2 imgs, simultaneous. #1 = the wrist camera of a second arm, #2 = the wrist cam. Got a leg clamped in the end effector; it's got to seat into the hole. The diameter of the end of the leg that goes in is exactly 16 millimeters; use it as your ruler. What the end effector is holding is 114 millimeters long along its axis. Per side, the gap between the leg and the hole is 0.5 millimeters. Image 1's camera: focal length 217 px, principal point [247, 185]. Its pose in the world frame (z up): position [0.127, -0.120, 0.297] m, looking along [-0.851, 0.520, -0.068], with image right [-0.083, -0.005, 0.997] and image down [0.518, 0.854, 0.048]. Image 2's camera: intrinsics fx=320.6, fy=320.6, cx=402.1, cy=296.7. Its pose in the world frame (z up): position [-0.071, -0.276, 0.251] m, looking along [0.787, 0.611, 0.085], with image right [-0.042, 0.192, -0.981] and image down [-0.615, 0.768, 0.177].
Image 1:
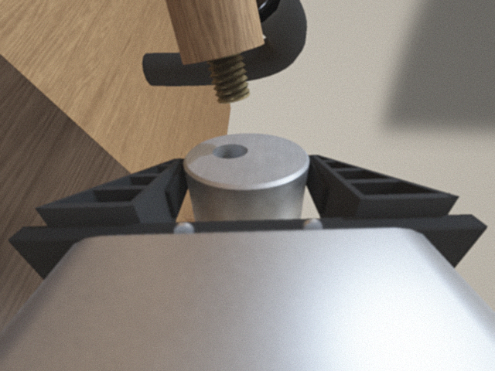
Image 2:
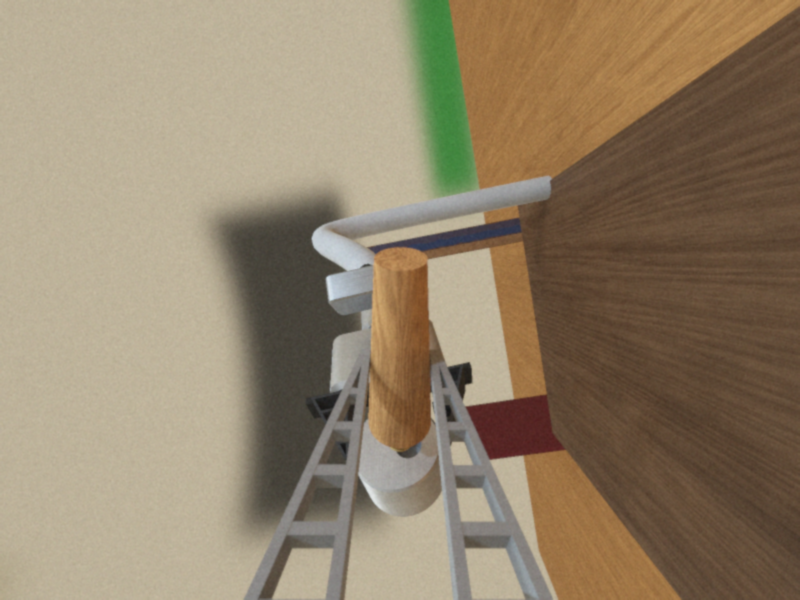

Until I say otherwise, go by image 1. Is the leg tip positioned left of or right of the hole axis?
right
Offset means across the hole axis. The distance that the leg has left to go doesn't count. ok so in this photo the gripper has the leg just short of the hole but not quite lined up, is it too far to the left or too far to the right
too far to the right
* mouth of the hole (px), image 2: [408, 444]
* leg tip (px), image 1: [233, 98]
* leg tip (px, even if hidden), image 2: [399, 439]
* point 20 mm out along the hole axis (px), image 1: [227, 107]
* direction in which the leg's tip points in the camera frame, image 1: [0.21, 0.79, 0.58]
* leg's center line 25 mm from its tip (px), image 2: [399, 410]
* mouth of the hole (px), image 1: [230, 150]
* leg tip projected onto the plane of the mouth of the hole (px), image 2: [406, 458]
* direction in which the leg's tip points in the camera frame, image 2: [-0.01, 0.84, 0.53]
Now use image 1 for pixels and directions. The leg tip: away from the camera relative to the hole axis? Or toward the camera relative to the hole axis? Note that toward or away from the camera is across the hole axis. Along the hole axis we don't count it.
away
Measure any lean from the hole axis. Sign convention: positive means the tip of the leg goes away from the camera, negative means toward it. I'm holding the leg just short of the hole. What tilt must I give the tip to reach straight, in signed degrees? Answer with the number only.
-2
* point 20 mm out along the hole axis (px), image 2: [402, 427]
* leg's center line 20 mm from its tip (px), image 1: [221, 47]
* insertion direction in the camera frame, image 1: [0.02, 0.84, 0.54]
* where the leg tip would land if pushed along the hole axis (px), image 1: [236, 144]
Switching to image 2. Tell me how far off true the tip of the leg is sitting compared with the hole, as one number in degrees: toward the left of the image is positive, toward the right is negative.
11°
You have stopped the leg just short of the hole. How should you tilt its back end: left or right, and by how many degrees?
Left, 11°
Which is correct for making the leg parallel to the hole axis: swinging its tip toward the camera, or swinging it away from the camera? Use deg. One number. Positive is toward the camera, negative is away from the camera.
-1
